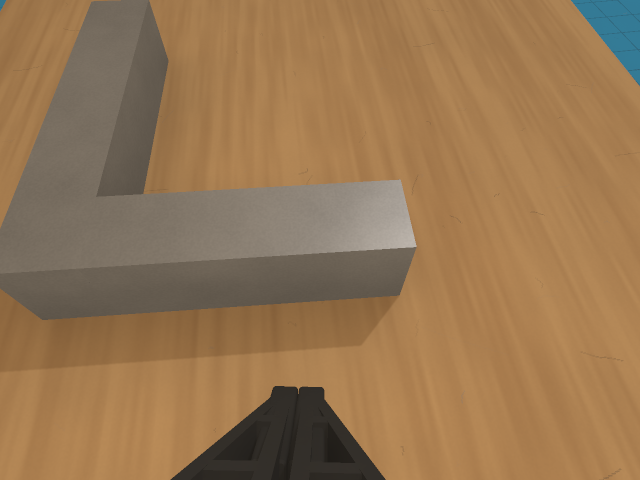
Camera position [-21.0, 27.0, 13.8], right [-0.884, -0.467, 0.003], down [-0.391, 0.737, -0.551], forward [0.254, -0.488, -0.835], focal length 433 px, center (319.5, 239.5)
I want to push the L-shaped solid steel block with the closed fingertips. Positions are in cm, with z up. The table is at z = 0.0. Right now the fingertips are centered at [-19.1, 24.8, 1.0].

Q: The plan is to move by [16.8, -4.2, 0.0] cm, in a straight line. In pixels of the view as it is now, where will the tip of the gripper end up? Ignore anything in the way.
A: [5, 123]

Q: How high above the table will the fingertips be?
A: 1.0 cm

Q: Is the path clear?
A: No

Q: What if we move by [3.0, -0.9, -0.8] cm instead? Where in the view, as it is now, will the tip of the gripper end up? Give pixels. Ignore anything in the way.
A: [231, 340]

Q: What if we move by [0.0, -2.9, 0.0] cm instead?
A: [343, 320]

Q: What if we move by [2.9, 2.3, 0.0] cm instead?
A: [164, 431]

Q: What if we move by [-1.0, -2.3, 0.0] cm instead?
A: [363, 351]

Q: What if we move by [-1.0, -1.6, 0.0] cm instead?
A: [355, 371]
